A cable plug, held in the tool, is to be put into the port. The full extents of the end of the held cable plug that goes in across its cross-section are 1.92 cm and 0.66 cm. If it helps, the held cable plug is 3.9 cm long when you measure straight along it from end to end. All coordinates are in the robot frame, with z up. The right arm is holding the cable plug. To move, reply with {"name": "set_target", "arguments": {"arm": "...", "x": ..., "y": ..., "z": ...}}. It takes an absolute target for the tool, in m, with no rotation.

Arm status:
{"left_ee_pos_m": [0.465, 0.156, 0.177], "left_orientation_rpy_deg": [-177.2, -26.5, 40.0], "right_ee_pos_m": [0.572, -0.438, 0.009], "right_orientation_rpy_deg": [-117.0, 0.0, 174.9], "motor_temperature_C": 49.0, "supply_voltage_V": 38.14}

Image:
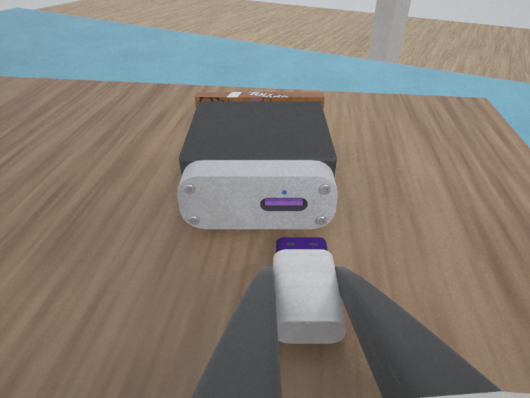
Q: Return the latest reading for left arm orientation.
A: [-177.2, -26.5, 40.0]

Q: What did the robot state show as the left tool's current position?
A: [0.465, 0.156, 0.177]

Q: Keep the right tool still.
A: {"name": "set_target", "arguments": {"arm": "right", "x": 0.572, "y": -0.438, "z": 0.009}}
